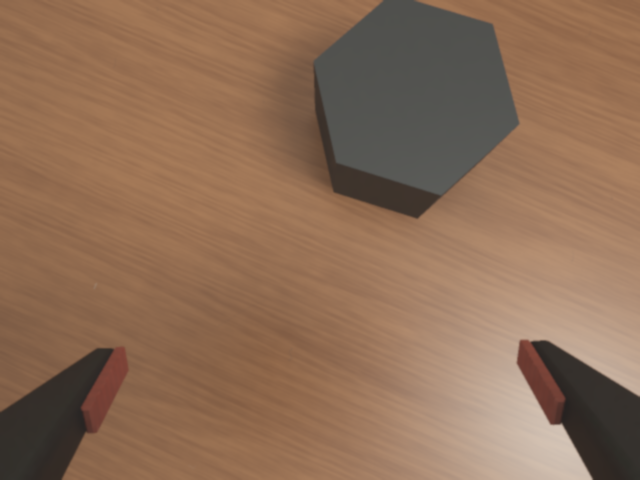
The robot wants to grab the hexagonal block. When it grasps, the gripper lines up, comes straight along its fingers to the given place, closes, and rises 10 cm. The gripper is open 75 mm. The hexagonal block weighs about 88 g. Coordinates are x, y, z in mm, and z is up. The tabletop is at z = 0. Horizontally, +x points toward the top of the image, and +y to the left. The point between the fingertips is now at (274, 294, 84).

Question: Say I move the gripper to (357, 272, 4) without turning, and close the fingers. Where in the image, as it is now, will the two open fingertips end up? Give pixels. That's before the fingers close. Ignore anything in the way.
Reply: (278, 98) and (492, 94)

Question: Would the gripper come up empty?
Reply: No.

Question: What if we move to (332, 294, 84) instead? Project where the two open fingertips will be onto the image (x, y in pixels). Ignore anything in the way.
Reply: (139, 68) and (504, 62)

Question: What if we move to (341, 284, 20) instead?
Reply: (235, 127) and (471, 122)

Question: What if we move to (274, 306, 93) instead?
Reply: (45, 361) and (466, 353)
